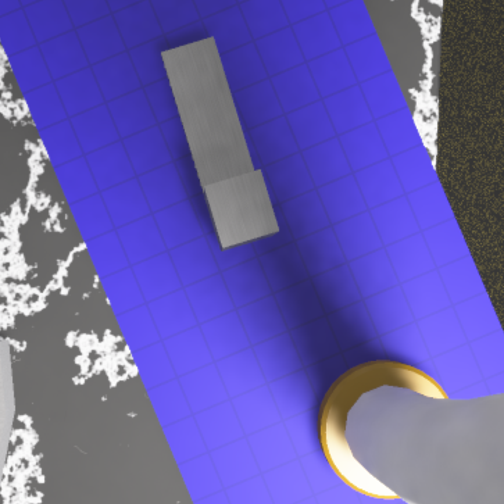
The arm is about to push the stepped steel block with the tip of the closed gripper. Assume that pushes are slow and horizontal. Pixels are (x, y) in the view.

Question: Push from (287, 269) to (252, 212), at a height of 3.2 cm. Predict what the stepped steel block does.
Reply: It slides along with almost no turn.
